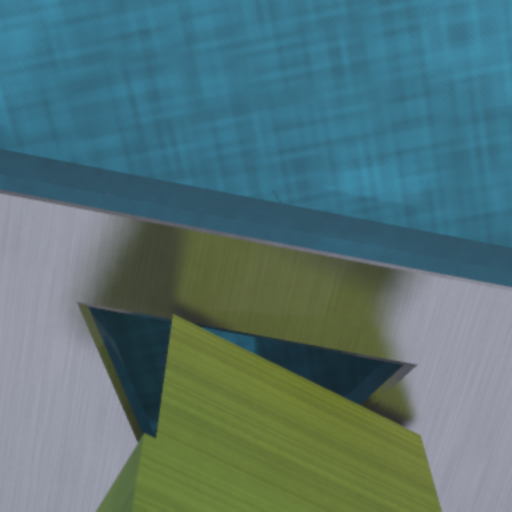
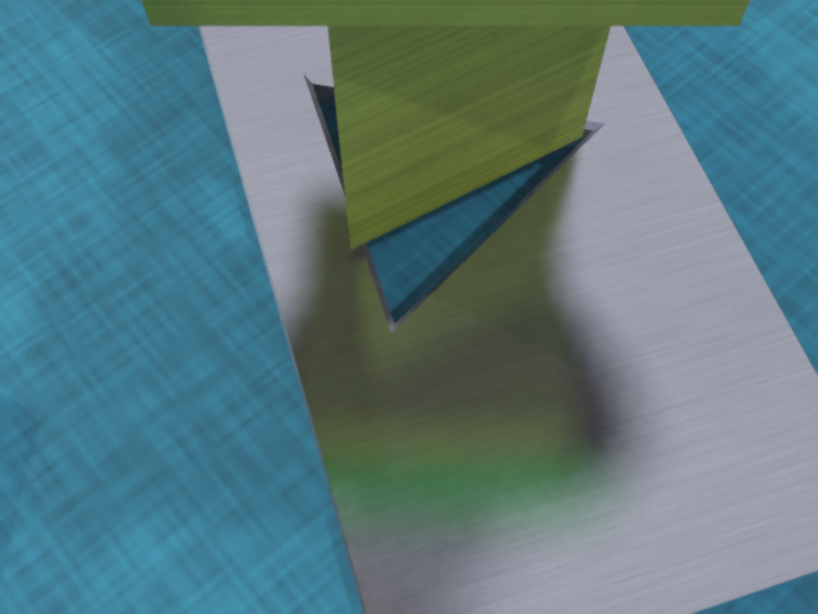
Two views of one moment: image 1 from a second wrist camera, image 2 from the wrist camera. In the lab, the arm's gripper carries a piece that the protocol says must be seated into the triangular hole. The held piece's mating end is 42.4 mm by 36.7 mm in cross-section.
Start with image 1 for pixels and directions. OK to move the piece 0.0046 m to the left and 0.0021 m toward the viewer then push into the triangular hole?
No. Twist the piece 17 deg anticlockwise, as seen from its back end. Then make that move, and push it straight in.
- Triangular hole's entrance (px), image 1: (228, 417)
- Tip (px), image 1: (259, 436)
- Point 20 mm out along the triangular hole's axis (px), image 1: (227, 502)
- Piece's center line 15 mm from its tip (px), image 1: (260, 501)
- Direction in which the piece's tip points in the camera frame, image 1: [0.01, -0.37, 0.93]
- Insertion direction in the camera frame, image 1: [0.01, -0.35, 0.94]
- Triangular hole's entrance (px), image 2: (433, 169)
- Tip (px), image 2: (430, 137)
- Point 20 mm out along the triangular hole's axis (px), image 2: (434, 87)
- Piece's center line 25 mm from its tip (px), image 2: (434, 24)
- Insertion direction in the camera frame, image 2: [0.01, 0.46, 0.89]
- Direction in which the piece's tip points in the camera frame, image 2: [0.00, 0.46, 0.89]
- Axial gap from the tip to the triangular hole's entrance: 0.0019 m
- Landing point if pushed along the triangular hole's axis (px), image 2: (430, 144)
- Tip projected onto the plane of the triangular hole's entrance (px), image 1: (259, 429)
